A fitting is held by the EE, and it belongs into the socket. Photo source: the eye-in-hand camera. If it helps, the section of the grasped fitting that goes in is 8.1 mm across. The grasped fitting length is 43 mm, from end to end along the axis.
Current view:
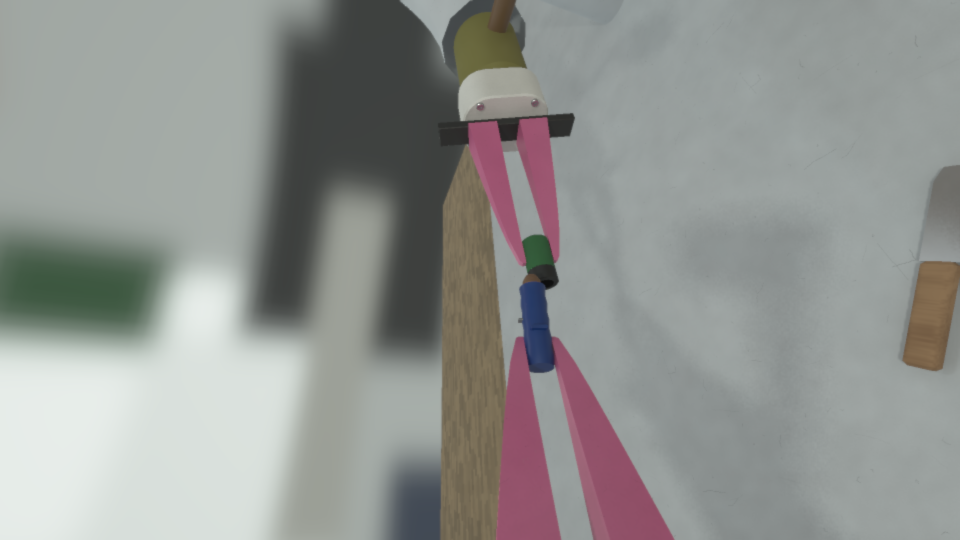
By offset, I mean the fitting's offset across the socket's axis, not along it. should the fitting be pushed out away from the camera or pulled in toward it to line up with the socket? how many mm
pushed out away from the camera, 15.4 mm
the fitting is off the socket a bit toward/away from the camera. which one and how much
toward, 15.4 mm
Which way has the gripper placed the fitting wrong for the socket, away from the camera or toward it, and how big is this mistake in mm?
Toward the camera, 15.4 mm.
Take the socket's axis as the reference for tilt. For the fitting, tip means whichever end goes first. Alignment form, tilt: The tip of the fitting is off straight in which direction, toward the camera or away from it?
The tip is off straight by 7° away from the camera.
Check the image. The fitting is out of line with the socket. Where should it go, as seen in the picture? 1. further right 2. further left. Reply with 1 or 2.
1
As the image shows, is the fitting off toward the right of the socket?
No
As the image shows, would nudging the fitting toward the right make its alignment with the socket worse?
No
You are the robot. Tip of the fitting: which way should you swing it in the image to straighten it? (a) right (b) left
b
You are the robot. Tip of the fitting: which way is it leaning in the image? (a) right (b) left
a
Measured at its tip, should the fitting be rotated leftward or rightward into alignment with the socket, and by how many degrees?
Leftward, 6°
